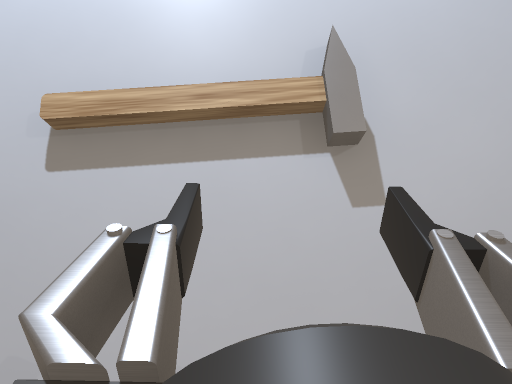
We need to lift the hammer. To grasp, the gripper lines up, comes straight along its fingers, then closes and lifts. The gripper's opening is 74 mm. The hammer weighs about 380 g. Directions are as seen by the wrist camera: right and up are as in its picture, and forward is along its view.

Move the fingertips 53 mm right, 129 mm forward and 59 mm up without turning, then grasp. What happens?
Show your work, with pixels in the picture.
Open fingertips: (295, 122) and (393, 124)
Their height above the table: 13 mm
Way in: clear.
The fingers overlap it by 17 mm from their tips.
Width at the pads: 25 mm
Once gripped, the pads press on it head-on.
Weight: about 380 g
Center of mass: (318, 96)
The pads can hold that.
Answer: It's held firmly, and lifts cleanly.

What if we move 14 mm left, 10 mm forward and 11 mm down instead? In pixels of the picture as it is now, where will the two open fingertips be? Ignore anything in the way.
(171, 230) and (342, 233)

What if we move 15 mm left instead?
(163, 207) and (345, 210)

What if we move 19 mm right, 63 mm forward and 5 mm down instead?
(249, 210) and (377, 212)

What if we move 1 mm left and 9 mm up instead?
(199, 184) and (381, 187)
